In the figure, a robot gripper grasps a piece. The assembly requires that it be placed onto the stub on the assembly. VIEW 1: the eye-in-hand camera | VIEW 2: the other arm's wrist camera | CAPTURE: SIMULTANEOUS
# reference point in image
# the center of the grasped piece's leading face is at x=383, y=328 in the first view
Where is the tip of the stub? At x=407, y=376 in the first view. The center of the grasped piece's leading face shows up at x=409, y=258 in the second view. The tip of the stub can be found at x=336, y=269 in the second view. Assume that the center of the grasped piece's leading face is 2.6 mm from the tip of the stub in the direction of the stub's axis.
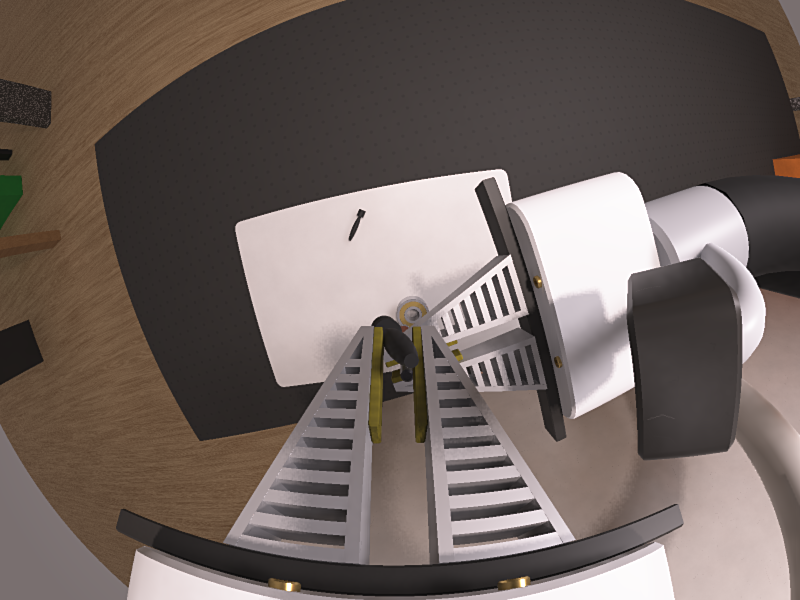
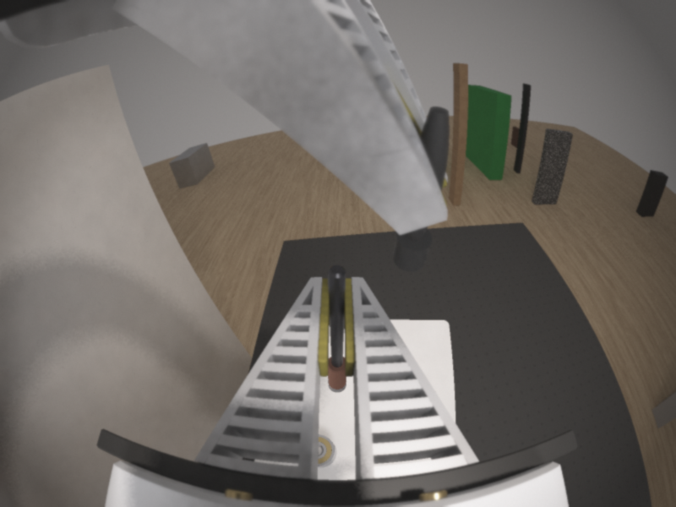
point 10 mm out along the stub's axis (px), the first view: x=408, y=385
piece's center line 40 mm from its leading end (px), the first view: x=407, y=356
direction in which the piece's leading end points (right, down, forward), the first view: [-0.19, -0.08, 0.98]
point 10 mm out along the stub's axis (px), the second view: x=336, y=241
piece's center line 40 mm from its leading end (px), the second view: x=436, y=129
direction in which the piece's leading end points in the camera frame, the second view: [0.05, 0.62, 0.79]
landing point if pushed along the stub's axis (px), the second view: x=407, y=265
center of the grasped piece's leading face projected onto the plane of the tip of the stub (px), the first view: x=384, y=327
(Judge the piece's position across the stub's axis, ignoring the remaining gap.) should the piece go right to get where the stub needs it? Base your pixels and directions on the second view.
no
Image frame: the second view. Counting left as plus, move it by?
20.1 mm
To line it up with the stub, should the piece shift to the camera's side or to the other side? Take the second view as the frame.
the camera's side
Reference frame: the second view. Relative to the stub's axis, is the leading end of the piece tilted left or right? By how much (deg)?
right, 1.0°
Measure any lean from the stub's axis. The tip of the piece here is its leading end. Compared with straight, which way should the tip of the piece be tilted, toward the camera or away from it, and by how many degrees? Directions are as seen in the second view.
Toward the camera, 10.6°
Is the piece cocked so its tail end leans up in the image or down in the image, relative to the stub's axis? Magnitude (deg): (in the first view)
up, 0.7°
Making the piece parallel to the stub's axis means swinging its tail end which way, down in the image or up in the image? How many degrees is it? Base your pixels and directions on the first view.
down, 0.7°
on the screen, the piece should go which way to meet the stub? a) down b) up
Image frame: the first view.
a
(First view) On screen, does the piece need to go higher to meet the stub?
No
